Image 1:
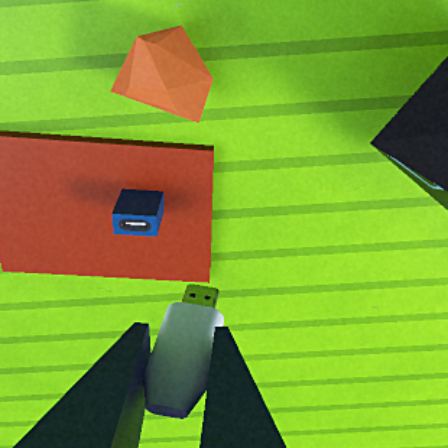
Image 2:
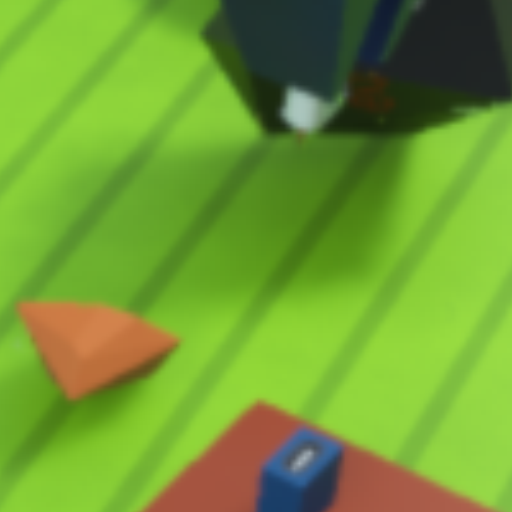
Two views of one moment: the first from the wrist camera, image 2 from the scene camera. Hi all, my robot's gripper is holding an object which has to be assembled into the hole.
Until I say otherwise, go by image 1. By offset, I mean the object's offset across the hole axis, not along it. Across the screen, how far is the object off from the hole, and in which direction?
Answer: 23.2 mm to the right
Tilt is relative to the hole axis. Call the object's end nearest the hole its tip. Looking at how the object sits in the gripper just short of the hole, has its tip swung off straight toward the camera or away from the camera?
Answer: Its tip has swung 9° toward the camera.
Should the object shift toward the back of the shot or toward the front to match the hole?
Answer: Toward the back
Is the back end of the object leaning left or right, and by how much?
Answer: Left, 6°
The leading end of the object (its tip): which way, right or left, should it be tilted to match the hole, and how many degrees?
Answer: Left, 6°
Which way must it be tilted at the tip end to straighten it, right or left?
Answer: left
